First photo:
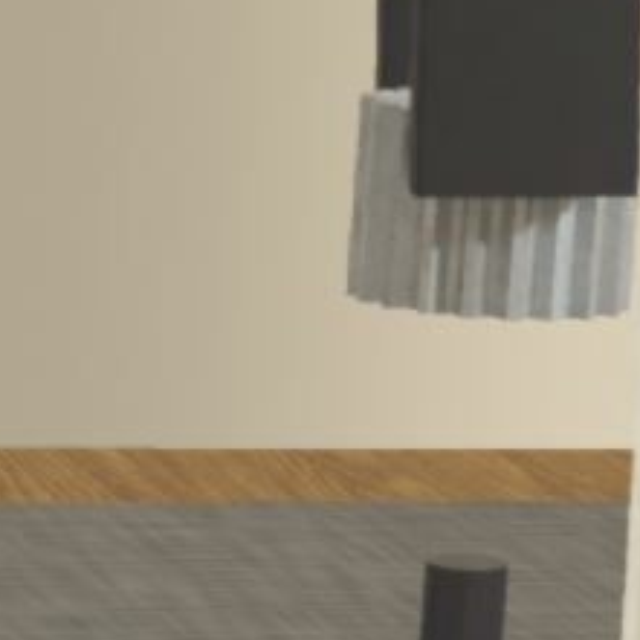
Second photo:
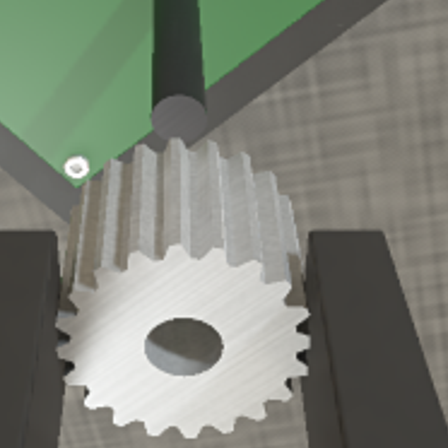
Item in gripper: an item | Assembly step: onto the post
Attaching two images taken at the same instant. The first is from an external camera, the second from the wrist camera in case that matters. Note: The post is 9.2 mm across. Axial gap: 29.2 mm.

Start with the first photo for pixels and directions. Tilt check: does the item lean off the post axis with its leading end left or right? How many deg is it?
Right, 0.1°
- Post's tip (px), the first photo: [467, 561]
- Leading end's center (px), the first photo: [487, 299]
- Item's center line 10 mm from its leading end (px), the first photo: [494, 210]
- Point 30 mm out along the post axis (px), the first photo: [488, 292]
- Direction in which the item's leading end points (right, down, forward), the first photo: [-0.08, 1.00, 0.02]
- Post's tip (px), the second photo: [179, 119]
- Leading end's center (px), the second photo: [182, 232]
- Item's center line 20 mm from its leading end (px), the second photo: [183, 336]
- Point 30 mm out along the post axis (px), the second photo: [181, 235]
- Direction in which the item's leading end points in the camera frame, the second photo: [0.01, -0.48, 0.88]
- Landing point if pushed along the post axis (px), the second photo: [179, 119]
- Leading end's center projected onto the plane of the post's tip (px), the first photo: [467, 561]
